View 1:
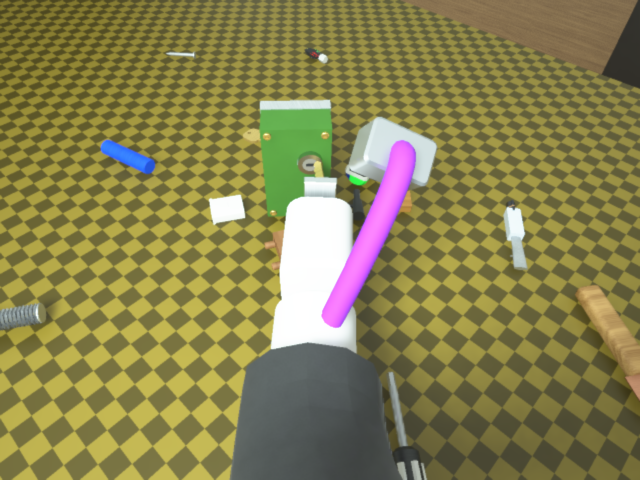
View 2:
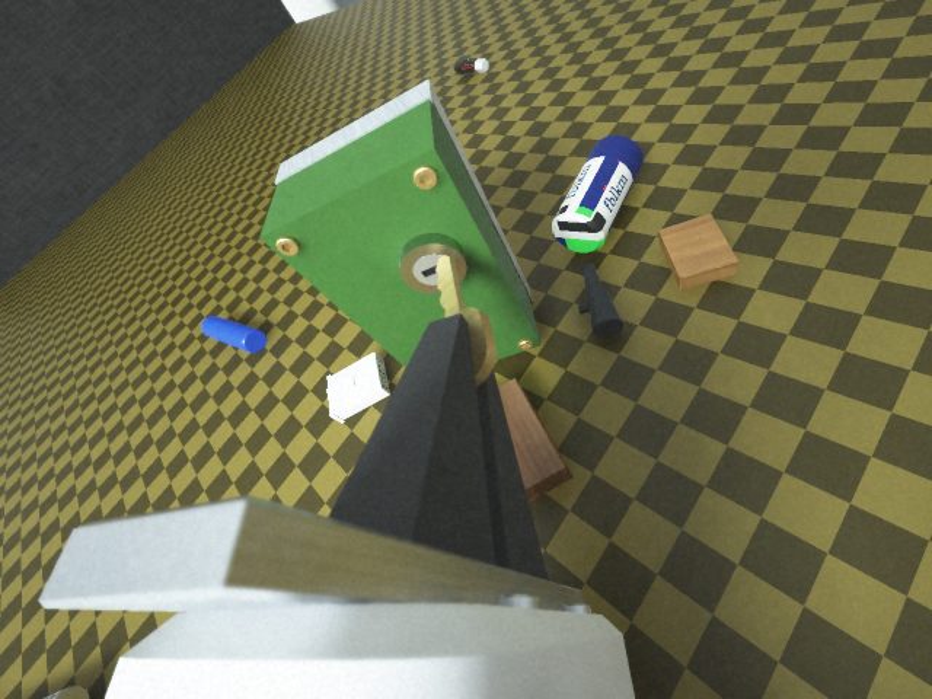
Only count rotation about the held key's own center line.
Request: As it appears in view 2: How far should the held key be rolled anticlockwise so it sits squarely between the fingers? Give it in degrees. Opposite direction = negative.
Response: -25

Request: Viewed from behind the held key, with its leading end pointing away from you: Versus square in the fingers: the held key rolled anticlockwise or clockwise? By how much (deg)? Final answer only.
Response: 25° anticlockwise

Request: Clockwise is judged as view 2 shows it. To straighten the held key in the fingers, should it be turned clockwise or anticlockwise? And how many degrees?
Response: 25° clockwise

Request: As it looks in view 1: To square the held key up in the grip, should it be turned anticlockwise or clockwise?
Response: Clockwise
